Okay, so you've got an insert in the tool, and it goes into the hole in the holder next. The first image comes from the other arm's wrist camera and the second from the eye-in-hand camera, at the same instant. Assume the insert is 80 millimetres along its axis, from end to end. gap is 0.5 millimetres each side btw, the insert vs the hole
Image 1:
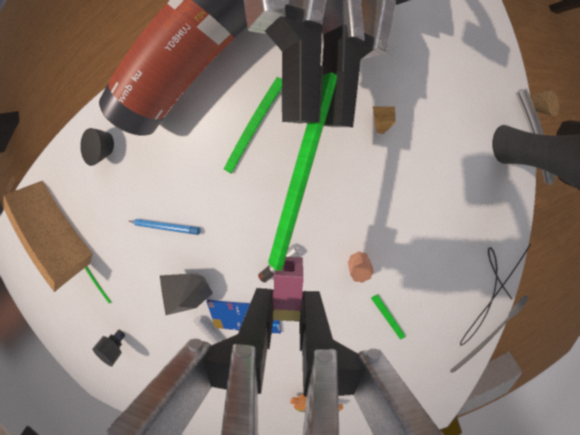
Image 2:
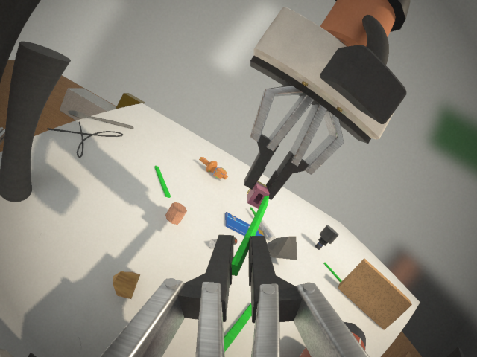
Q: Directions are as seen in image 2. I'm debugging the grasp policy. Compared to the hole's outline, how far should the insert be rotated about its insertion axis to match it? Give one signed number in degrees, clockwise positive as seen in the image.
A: 29°
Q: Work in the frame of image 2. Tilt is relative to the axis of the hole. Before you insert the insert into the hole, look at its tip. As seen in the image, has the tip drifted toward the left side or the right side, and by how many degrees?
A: The right side, 18 degrees
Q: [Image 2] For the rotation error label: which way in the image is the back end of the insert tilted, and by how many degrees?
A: Left, 18°
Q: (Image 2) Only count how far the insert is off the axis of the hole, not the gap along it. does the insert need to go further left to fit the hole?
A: yes
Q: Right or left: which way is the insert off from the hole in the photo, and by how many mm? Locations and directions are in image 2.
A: Right, 6.0 mm
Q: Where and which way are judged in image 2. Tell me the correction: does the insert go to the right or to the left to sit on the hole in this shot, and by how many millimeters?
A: To the left, 6.0 millimeters
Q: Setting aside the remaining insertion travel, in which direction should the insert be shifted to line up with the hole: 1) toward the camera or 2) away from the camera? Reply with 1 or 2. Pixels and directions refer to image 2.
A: 1
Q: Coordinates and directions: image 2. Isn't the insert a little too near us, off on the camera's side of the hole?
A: No
